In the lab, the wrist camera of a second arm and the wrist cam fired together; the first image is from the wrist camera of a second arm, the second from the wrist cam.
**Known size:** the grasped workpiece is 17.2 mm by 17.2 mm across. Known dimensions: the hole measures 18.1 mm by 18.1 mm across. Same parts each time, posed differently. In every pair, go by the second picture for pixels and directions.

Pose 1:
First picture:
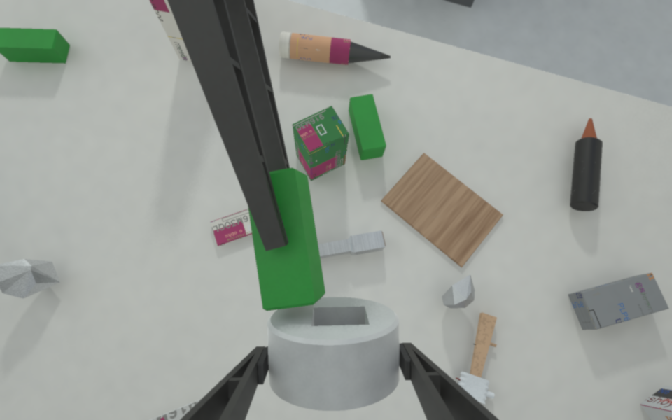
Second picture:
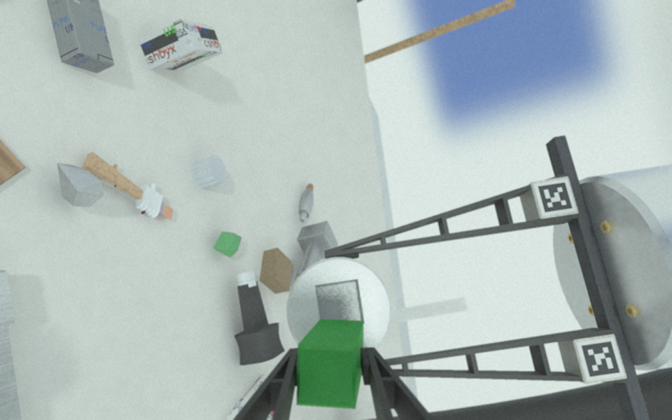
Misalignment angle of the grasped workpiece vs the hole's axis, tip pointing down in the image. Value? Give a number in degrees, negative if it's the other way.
-9
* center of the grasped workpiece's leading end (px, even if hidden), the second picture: (341, 341)
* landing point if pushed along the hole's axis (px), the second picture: (341, 341)

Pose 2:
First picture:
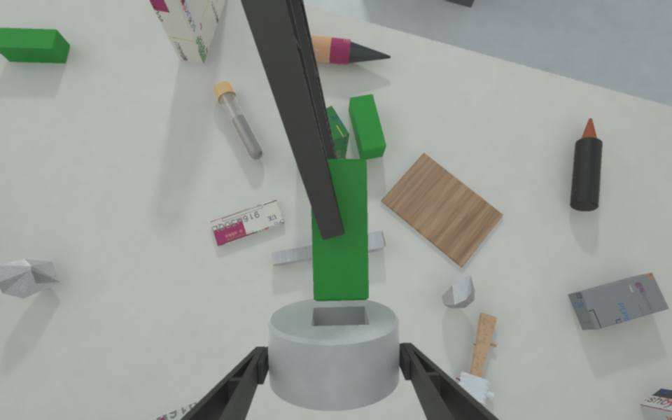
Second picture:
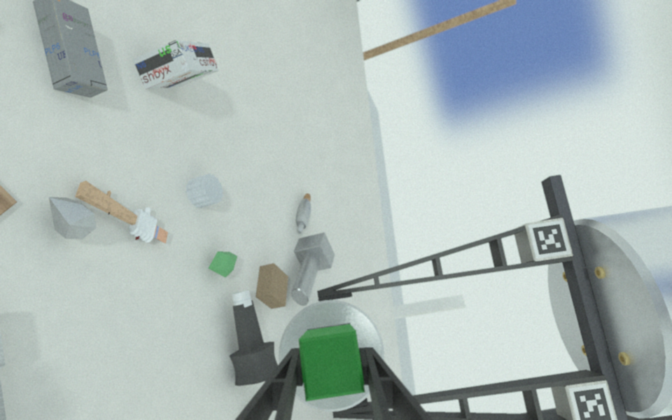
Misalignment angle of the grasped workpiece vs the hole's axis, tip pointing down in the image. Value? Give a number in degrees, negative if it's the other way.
0
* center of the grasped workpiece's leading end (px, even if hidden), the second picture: (331, 349)
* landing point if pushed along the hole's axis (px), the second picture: (331, 347)

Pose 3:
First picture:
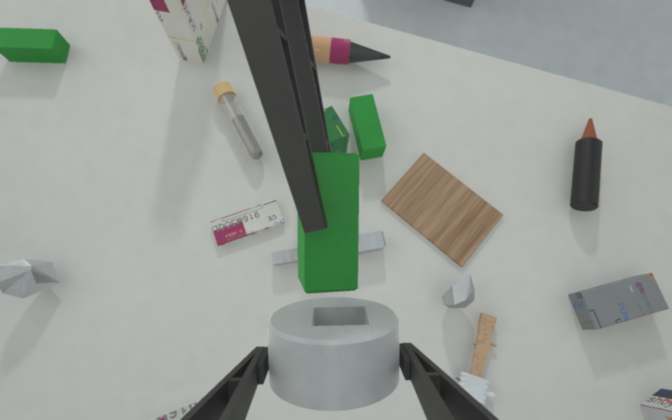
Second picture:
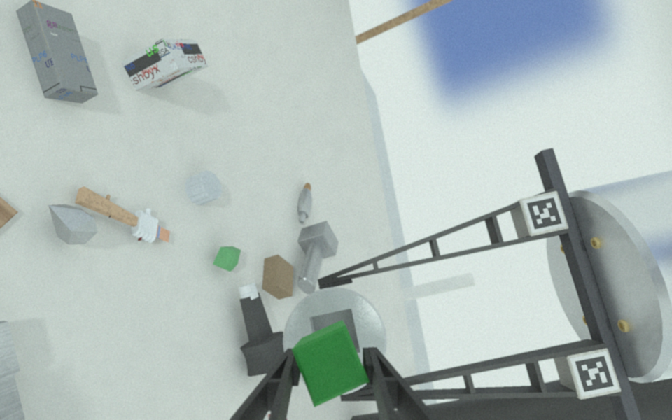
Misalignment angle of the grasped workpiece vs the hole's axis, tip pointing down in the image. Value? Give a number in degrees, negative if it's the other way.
2
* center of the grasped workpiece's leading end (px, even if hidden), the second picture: (330, 349)
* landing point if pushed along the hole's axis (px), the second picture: (331, 346)

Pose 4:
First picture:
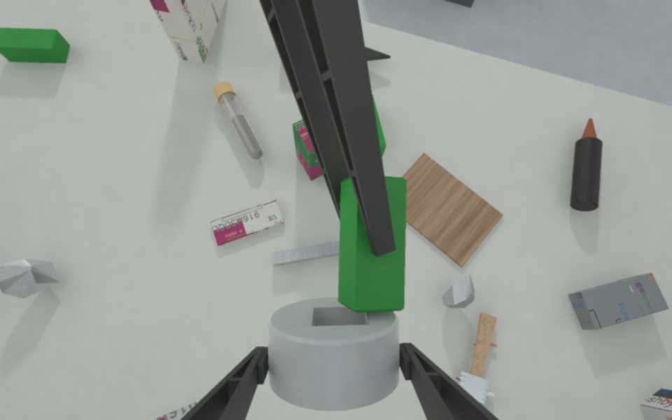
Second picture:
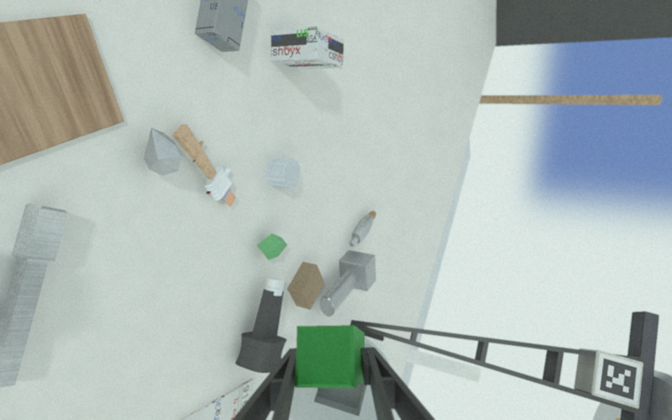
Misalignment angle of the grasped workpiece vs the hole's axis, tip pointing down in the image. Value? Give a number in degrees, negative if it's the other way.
5
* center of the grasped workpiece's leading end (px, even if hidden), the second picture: (343, 356)
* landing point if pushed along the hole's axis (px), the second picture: (343, 355)
